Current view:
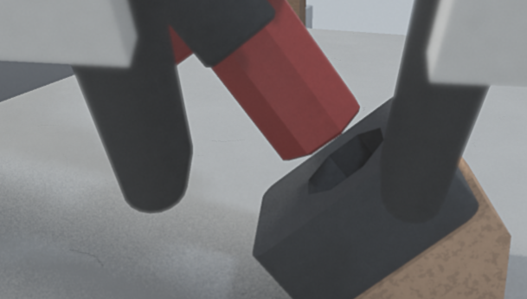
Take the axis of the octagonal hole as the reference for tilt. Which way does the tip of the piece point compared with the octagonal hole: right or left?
Left
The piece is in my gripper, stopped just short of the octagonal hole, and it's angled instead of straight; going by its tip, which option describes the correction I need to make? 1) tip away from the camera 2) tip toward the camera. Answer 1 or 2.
2
